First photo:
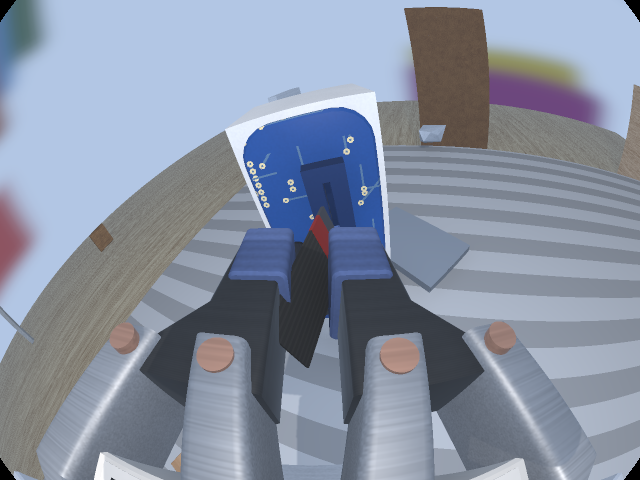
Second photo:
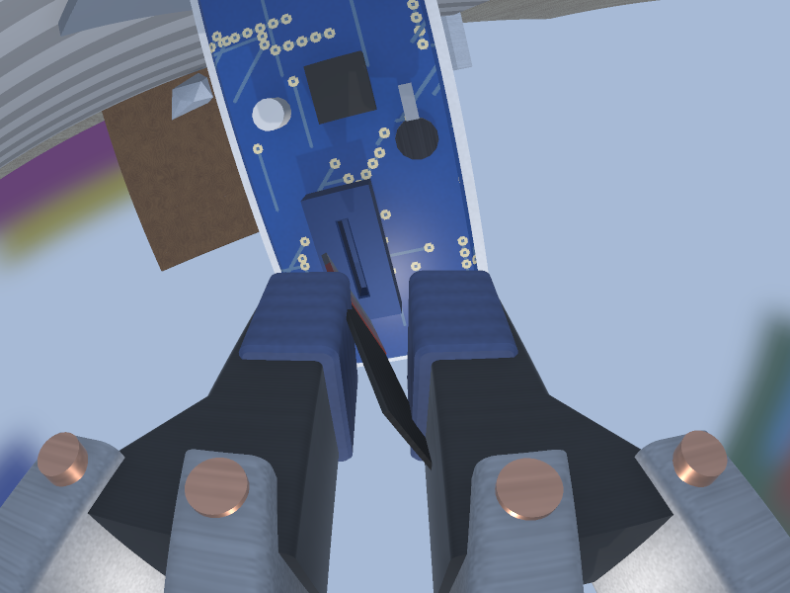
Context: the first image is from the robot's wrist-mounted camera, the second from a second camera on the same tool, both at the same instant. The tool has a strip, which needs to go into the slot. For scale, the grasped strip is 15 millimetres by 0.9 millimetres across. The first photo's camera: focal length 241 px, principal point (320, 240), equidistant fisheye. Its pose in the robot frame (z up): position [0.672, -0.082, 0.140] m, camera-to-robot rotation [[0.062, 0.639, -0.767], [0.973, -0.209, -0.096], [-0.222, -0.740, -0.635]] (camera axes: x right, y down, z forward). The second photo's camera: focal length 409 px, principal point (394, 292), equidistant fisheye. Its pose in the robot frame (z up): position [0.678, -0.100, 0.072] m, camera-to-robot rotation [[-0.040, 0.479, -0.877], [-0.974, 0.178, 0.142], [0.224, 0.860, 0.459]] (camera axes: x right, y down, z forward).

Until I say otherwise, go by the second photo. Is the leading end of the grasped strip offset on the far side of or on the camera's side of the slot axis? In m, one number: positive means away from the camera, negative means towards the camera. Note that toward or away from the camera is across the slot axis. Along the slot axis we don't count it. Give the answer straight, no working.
0.000
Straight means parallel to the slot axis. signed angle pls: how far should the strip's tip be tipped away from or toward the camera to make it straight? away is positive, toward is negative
-6°
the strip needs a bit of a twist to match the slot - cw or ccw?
cw
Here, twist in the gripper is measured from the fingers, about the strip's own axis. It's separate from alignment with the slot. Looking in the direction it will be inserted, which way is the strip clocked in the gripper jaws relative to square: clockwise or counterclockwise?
Counterclockwise
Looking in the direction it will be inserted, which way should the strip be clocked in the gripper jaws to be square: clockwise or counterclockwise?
Clockwise
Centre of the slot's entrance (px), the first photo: (331, 206)
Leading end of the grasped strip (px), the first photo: (334, 229)
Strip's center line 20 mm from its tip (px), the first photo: (312, 286)
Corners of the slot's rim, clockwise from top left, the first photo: (323, 184), (329, 183), (339, 225), (333, 226)
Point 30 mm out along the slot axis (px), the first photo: (341, 282)
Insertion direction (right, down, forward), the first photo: [-0.03, -0.64, 0.76]
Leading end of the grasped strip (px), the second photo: (347, 289)
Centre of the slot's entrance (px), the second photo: (353, 260)
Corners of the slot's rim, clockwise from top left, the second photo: (337, 222), (346, 219), (368, 295), (359, 297)
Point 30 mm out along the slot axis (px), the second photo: (329, 358)
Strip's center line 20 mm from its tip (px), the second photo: (379, 362)
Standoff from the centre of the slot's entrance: 0.012 m
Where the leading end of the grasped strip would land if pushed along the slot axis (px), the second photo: (354, 260)
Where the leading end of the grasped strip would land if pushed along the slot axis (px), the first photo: (330, 206)
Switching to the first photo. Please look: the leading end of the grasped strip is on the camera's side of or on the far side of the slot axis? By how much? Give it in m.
0.000 m
